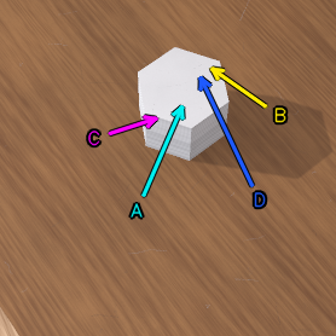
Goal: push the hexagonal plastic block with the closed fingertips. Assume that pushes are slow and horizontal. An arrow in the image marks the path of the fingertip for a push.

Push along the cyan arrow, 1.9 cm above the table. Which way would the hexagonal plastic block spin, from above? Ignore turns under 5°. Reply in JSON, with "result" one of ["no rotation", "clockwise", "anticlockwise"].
{"result": "no rotation"}
